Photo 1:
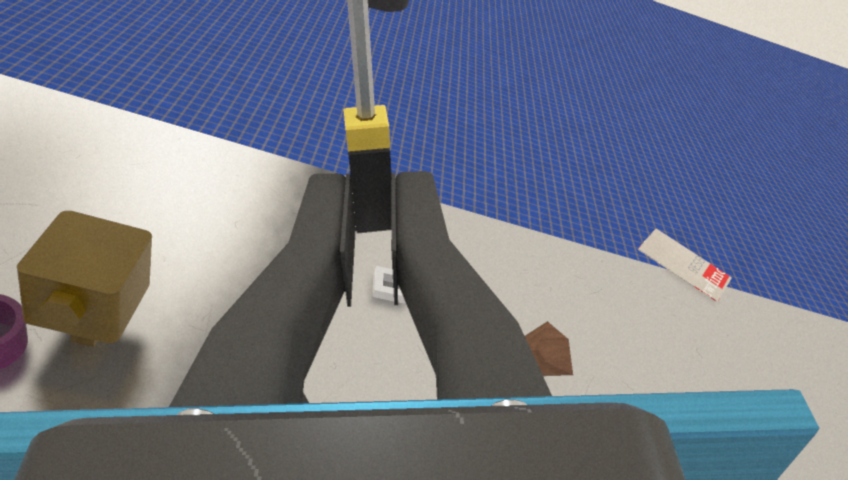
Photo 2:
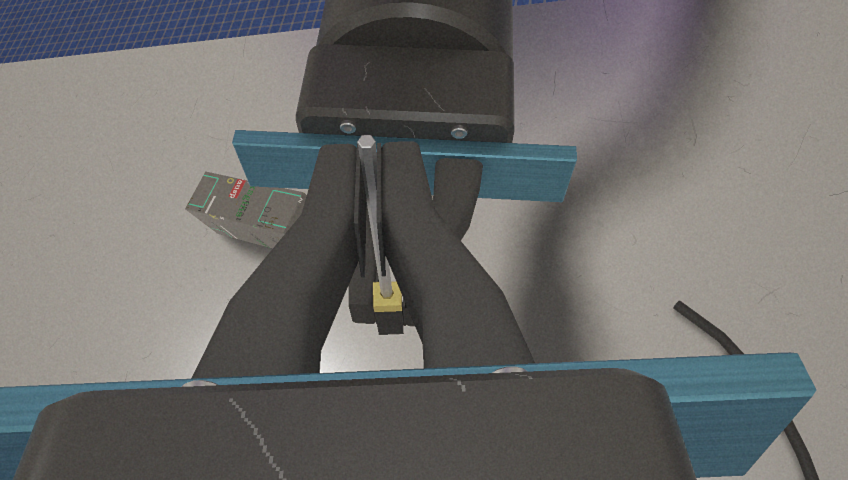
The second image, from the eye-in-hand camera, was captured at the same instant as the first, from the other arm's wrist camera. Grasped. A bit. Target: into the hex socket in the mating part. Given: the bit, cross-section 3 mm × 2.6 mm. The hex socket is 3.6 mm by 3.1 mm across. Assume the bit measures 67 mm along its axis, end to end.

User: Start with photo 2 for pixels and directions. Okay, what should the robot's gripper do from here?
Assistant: It's lined up and straight, so guide it straight in.
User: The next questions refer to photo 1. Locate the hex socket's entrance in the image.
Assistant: [365, 115]
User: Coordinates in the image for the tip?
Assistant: [366, 114]
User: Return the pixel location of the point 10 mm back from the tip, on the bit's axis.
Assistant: [361, 60]
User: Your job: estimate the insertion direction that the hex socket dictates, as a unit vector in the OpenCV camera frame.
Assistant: [0.01, 0.75, 0.67]
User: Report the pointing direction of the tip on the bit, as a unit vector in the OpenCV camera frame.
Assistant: [0.01, 0.75, 0.67]
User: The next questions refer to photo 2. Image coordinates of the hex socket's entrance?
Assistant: [387, 293]
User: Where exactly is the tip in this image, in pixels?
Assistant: [386, 292]
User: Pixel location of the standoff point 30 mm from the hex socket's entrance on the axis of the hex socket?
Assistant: [380, 240]
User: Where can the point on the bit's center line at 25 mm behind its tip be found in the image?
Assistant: [380, 250]
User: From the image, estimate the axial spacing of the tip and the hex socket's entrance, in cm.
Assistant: 0.02
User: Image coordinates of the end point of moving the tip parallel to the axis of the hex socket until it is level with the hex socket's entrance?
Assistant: [386, 293]
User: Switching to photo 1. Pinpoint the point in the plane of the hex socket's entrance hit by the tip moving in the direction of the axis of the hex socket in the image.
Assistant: [366, 115]
